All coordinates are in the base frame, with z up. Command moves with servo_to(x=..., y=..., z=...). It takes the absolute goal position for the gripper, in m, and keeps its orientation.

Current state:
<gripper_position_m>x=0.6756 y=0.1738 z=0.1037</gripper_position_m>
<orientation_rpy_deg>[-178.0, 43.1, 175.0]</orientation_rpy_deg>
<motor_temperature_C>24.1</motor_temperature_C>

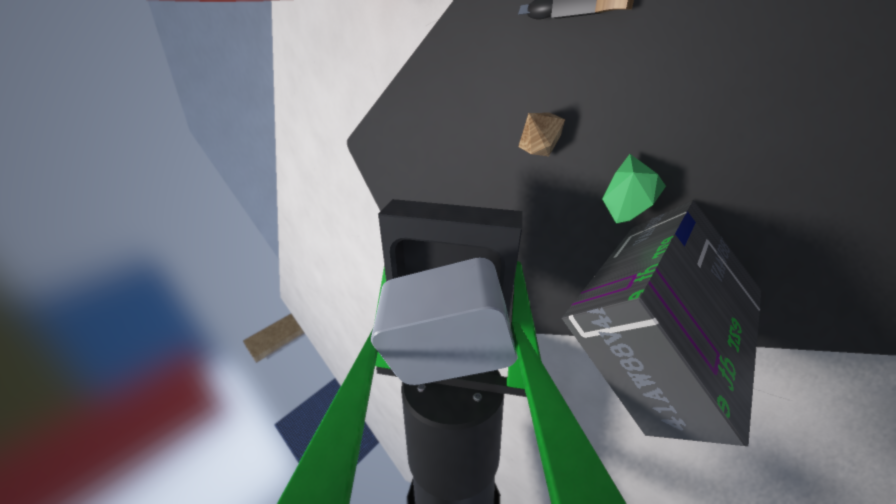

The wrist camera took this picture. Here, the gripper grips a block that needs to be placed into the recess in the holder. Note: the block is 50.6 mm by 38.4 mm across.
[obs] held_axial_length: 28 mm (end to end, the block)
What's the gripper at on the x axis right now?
0.6756
